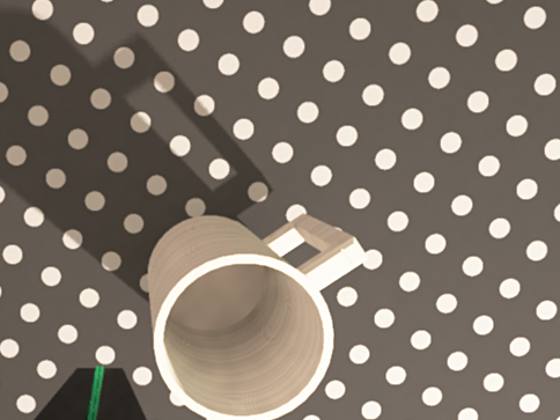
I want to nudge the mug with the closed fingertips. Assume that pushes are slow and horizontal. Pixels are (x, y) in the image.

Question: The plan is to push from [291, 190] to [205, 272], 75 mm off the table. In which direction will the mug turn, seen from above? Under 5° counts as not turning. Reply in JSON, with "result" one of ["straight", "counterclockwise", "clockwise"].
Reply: {"result": "counterclockwise"}
